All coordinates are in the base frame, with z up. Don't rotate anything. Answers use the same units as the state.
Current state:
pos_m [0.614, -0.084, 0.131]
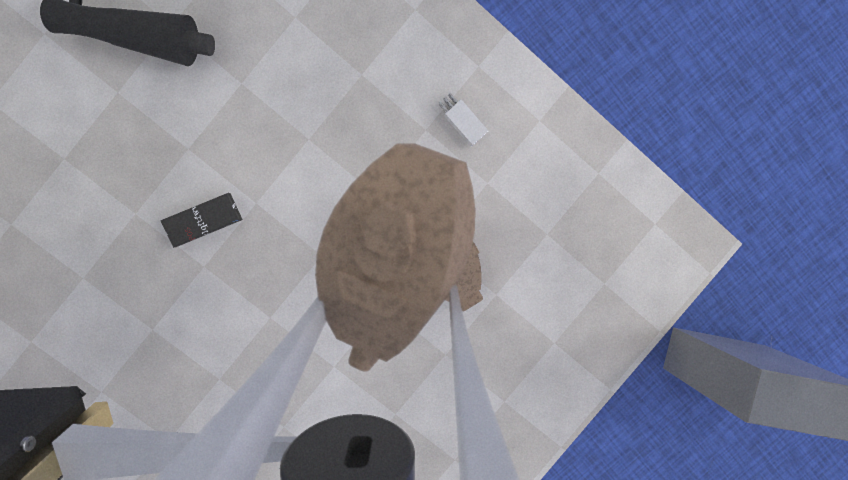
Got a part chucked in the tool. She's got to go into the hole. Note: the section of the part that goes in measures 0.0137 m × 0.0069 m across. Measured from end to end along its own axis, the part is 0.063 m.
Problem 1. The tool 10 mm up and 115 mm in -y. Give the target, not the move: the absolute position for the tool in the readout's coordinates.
[0.614, -0.199, 0.141]
